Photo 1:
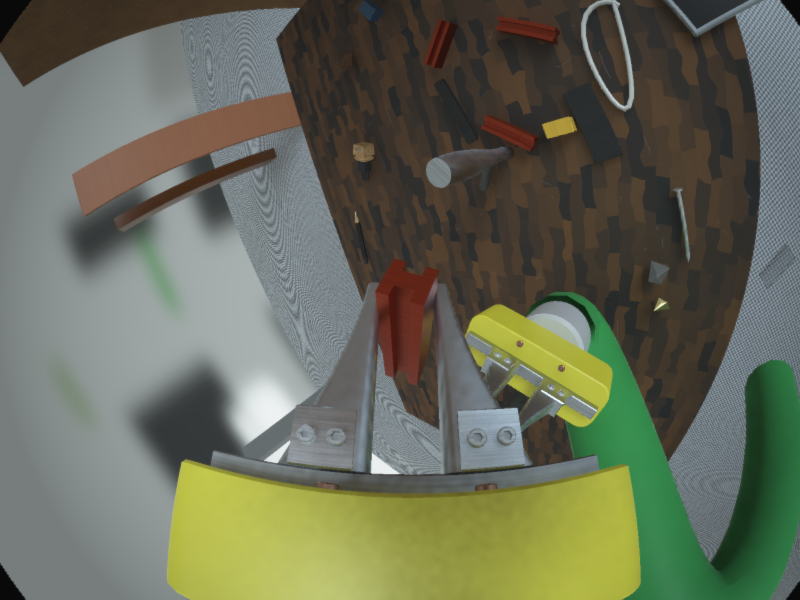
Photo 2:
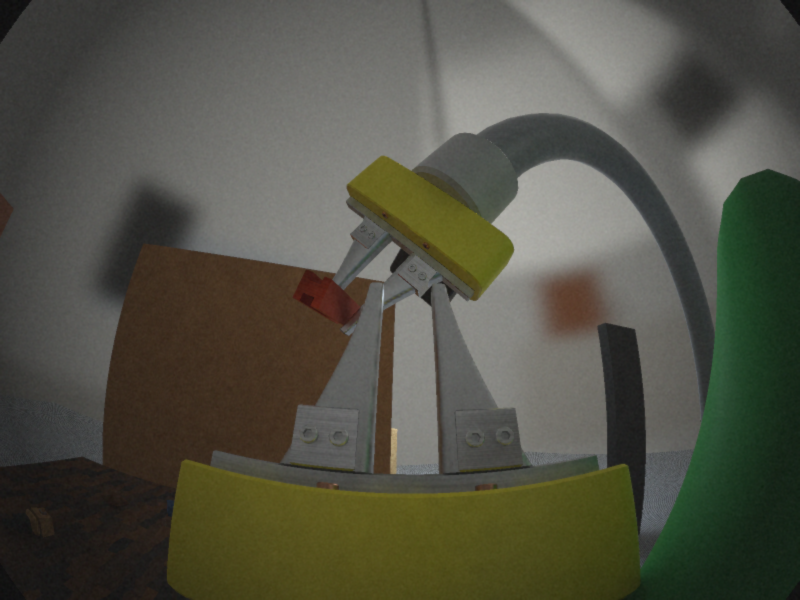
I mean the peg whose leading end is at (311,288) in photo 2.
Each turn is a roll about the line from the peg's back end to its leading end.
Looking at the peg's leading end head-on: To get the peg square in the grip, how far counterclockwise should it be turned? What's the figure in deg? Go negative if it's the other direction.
-20

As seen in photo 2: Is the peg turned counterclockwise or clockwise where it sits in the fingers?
counterclockwise

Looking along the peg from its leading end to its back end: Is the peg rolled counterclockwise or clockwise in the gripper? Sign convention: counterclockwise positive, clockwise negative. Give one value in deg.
20
